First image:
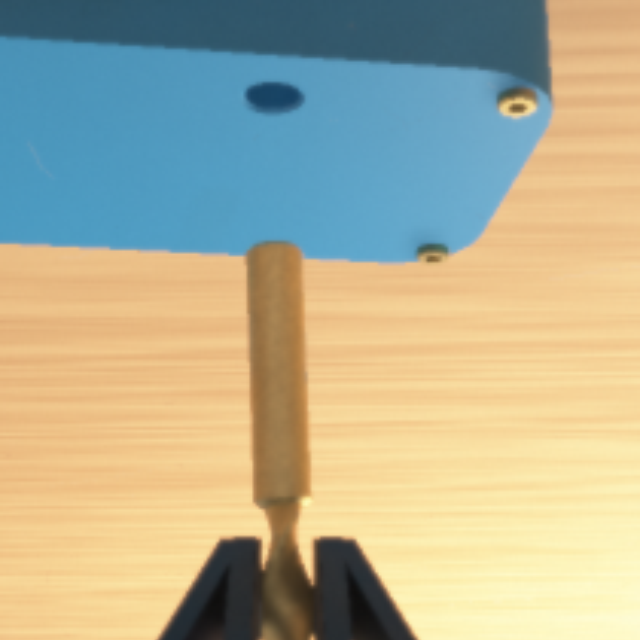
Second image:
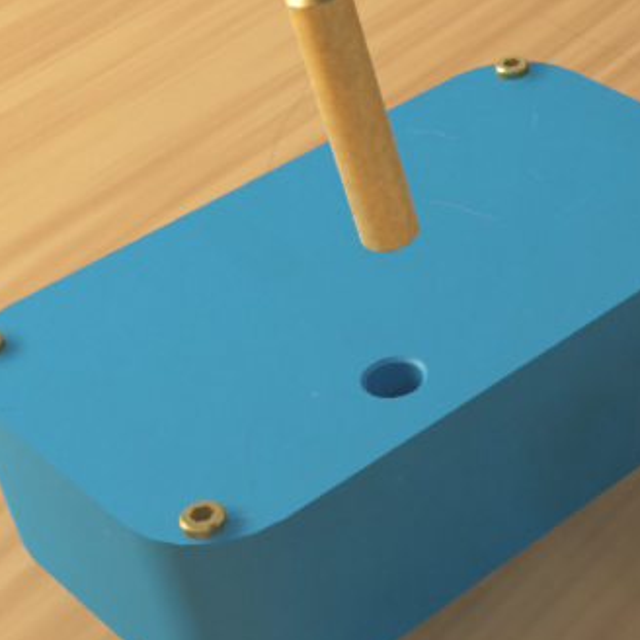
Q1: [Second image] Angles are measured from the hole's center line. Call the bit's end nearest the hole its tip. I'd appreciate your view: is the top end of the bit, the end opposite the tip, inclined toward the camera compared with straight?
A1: No
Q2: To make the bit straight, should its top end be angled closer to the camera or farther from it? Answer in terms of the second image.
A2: It should be angled closer to the camera.
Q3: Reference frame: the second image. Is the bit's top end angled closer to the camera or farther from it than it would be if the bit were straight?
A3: It's angled farther from the camera.
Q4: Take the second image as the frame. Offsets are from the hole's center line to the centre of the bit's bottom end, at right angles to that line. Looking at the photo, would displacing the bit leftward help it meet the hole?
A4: Yes
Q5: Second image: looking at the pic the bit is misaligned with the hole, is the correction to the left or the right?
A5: to the left
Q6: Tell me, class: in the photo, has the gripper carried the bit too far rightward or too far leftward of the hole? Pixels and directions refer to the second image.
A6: It has carried it too far rightward.
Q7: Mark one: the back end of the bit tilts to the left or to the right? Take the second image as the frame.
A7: left
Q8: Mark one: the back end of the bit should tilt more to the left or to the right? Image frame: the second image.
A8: right
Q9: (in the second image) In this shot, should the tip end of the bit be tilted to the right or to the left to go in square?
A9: It should be tilted to the left.
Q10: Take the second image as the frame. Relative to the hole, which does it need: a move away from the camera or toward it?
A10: away
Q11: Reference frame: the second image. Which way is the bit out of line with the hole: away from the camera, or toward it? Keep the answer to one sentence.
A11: It is out of line toward the camera.
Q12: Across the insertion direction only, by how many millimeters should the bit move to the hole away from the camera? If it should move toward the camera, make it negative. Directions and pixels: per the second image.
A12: +3 mm
